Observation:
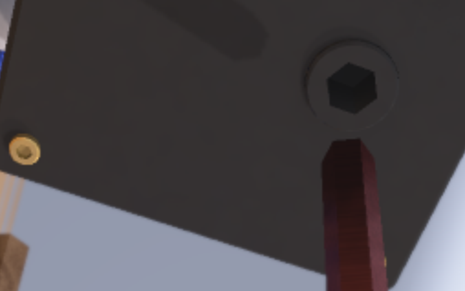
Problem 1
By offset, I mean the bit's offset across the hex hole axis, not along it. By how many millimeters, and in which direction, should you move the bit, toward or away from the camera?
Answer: 3 mm toward the camera
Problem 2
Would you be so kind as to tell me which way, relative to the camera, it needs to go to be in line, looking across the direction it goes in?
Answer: Toward the camera
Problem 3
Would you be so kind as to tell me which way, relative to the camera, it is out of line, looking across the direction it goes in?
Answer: Away from the camera
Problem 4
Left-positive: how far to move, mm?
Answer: -1 mm
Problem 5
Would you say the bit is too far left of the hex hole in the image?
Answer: Yes
